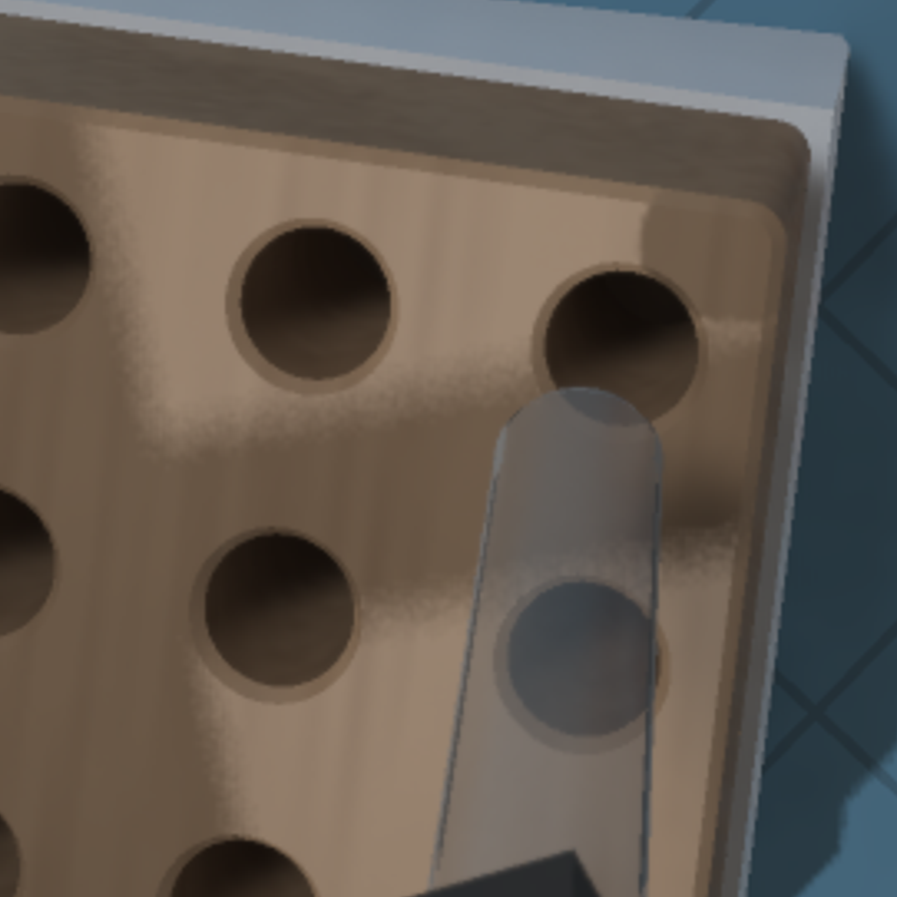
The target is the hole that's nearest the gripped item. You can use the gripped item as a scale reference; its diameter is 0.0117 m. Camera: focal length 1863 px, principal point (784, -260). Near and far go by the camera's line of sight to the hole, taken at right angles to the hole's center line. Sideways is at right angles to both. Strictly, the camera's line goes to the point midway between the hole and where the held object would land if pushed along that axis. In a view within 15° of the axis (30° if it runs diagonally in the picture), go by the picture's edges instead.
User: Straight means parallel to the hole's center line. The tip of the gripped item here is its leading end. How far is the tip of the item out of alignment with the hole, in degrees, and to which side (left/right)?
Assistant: 15 degrees, left
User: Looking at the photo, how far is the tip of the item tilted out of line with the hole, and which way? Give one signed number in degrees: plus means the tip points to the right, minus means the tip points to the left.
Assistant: -15°
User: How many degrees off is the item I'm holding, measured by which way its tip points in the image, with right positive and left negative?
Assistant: -15°
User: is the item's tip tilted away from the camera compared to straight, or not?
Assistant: no
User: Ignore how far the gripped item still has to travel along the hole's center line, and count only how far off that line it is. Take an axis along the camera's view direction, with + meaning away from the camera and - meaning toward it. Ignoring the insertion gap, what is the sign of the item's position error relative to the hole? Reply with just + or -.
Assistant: -
